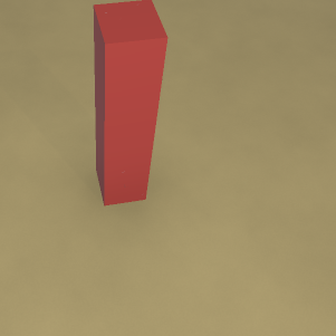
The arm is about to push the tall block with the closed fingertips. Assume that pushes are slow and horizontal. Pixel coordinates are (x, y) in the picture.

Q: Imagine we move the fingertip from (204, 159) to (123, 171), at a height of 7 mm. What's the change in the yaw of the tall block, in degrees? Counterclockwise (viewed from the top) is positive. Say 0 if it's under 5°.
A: 39
